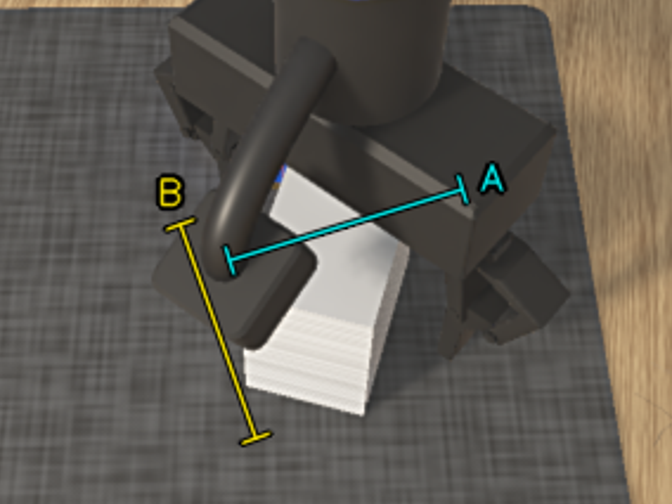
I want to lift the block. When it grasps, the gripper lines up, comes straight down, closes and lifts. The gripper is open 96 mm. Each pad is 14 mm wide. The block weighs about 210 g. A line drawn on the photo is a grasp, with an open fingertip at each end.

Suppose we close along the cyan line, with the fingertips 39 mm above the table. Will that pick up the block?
Yes.
